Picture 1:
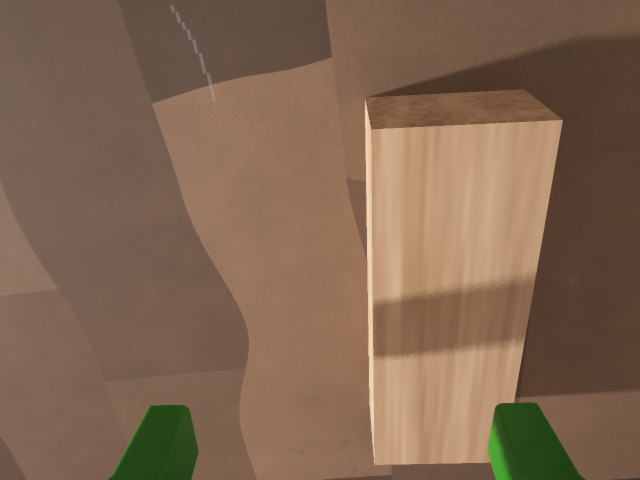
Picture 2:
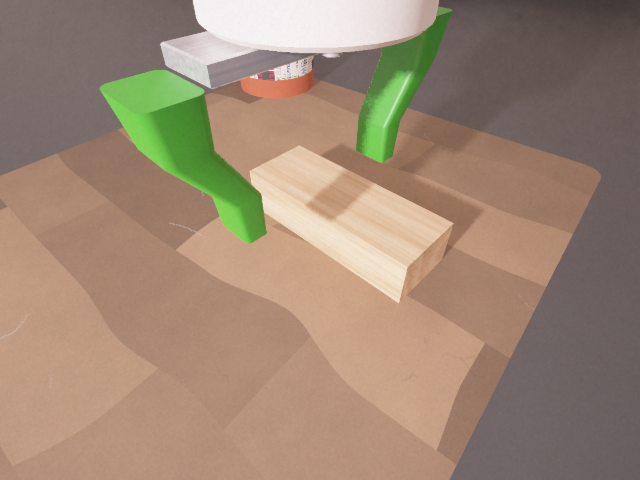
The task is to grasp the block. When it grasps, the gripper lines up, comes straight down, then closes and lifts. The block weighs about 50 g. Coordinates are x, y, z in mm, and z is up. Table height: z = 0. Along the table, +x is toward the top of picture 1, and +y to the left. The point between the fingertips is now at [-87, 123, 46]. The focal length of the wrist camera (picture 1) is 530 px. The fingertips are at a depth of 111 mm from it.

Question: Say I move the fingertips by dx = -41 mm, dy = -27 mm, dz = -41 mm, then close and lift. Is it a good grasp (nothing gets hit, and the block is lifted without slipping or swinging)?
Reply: Yes.
